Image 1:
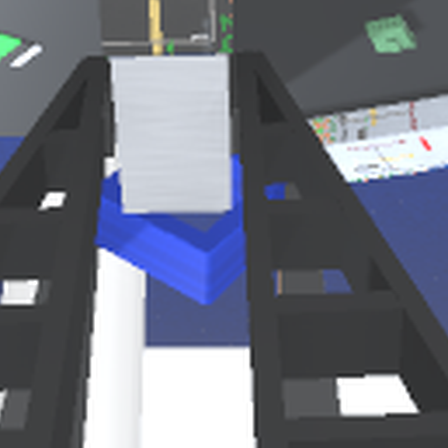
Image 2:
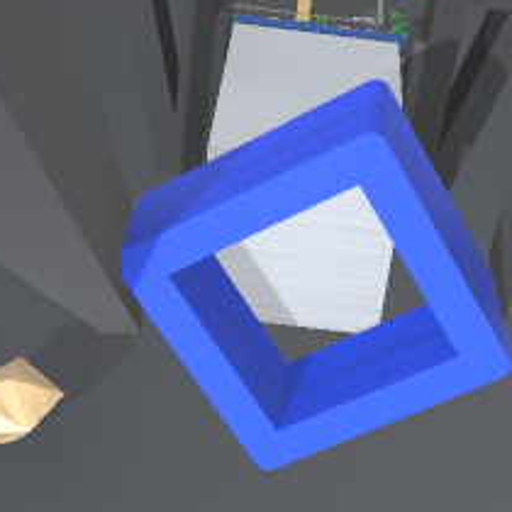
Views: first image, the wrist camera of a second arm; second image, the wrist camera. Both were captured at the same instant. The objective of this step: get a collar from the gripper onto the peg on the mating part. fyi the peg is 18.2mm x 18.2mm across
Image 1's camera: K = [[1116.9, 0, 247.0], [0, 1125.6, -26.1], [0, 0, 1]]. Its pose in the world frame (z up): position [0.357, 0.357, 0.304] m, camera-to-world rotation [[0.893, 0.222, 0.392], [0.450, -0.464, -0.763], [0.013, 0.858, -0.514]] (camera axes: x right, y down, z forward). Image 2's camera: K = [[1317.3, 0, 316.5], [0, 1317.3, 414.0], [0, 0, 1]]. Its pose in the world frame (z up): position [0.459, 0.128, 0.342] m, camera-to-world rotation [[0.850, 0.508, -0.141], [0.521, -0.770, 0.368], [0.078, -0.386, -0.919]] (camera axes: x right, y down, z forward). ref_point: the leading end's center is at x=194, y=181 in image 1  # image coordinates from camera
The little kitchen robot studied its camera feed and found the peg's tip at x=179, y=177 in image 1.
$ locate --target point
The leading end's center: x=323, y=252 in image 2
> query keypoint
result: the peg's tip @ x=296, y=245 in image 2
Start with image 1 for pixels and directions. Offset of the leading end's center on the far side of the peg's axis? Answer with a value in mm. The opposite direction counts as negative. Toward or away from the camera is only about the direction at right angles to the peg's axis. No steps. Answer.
-0.2

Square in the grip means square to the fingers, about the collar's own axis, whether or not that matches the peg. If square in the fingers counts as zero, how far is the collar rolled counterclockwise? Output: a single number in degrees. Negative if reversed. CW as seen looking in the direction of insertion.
29

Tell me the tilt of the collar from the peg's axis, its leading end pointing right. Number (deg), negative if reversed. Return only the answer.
3

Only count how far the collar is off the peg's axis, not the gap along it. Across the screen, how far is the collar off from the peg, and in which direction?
2.6 mm to the right

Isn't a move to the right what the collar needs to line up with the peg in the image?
No

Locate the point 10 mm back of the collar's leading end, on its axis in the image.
x=193, y=225

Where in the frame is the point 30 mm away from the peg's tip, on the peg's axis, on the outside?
x=186, y=303

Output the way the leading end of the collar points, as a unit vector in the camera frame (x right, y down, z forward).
[0.03, -0.88, -0.48]

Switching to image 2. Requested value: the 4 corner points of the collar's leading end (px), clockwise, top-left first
x=132, y=198, x=382, y=72, x=509, y=305, x=274, y=403

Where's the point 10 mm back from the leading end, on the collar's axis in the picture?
x=316, y=308

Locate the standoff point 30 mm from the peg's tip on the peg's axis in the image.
x=282, y=437

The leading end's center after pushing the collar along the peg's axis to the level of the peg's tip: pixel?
x=324, y=247

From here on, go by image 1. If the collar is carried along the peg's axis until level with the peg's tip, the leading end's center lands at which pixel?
x=194, y=177
